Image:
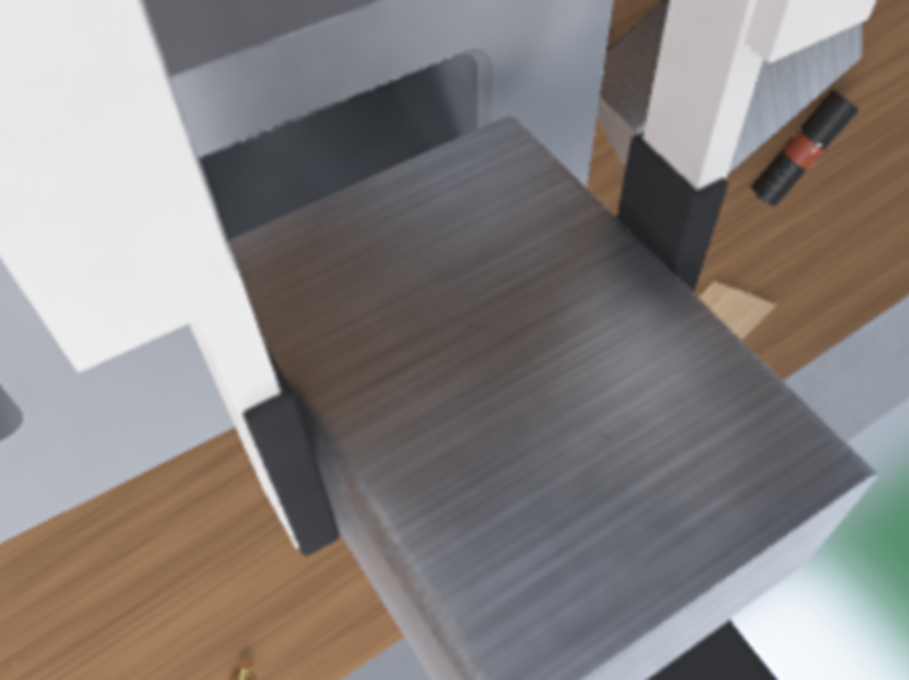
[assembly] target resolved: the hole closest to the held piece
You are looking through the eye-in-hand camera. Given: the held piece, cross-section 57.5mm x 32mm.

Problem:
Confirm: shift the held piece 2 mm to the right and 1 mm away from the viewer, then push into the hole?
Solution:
Yes. It's already straight, so go ahead.
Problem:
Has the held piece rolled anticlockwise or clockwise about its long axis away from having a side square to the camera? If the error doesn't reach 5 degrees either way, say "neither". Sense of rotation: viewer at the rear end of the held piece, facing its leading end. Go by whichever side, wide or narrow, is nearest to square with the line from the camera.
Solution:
clockwise
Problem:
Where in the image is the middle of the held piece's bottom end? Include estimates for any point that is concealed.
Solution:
(376, 248)
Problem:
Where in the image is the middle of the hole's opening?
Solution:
(343, 189)
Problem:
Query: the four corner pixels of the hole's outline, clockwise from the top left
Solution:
(158, 183), (483, 53), (482, 194), (212, 316)
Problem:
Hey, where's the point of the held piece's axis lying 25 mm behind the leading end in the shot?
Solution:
(455, 349)
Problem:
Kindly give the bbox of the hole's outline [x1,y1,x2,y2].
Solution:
[158, 53, 483, 316]
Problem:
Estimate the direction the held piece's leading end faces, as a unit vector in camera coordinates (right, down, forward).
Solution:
[-0.55, -0.70, 0.45]
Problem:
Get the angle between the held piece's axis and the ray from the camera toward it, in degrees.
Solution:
52 degrees
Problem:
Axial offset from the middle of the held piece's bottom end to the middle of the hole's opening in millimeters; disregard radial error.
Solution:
16 mm
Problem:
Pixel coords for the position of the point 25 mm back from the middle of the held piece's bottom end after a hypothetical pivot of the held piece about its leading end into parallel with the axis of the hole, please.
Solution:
(453, 350)
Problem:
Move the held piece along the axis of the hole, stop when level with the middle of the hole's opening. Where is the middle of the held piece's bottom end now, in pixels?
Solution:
(332, 191)
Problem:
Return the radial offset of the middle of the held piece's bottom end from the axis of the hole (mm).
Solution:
2 mm
